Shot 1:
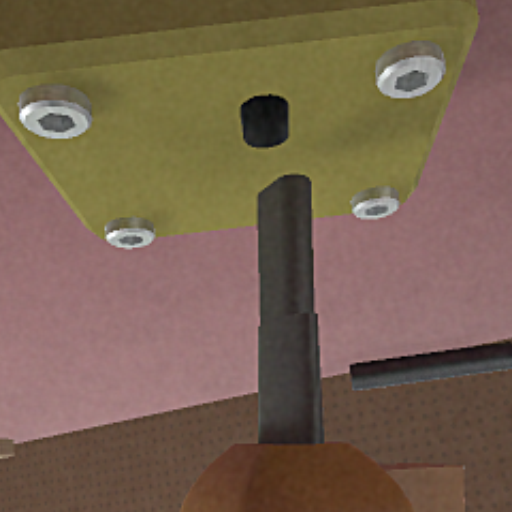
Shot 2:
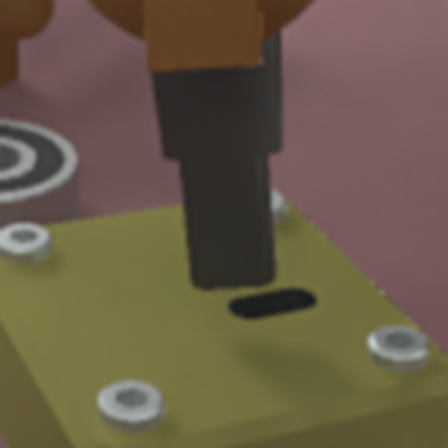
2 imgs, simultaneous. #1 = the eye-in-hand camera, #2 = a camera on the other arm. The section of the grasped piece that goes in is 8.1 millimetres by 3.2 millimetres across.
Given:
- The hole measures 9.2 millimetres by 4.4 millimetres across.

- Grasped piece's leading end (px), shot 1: [283, 187]
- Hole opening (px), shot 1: [265, 123]
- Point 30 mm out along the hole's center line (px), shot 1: [307, 450]
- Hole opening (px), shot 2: [272, 303]
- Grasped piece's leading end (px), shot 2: [233, 281]
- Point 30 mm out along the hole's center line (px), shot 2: [299, 10]
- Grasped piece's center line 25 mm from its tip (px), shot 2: [212, 26]
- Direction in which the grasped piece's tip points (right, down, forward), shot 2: [0.09, 0.96, 0.28]
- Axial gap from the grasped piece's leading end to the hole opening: 4.0 mm
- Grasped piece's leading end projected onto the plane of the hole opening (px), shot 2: [230, 317]
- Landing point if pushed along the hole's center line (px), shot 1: [278, 148]

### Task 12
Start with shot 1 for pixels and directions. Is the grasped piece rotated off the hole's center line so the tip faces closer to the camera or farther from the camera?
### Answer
Closer

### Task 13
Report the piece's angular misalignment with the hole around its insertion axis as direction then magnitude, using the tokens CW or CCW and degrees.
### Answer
CW 26

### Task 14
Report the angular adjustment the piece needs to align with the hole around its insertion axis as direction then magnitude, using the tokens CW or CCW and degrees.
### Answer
CCW 26

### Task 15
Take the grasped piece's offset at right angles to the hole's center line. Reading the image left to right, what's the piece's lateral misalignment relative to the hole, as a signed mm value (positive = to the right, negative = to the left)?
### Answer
+0.9 mm

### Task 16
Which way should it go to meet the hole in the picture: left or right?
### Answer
Left

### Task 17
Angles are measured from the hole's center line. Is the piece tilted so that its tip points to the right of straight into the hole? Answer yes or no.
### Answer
yes

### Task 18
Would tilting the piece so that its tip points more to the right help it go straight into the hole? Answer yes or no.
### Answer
no

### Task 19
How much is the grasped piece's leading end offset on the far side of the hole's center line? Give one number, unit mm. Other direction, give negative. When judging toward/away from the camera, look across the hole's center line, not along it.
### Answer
+4.9
